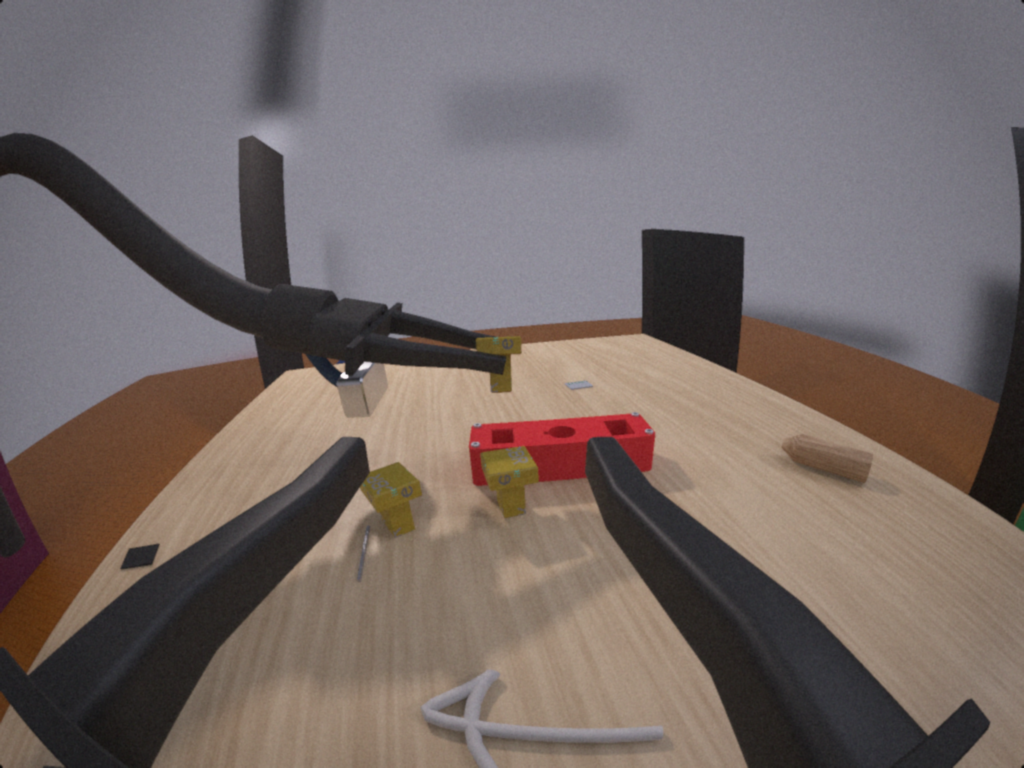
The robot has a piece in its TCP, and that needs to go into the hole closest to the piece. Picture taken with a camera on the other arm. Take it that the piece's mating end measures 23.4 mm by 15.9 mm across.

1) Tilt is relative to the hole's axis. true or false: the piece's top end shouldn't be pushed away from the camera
true
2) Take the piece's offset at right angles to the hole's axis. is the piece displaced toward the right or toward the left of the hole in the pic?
toward the right
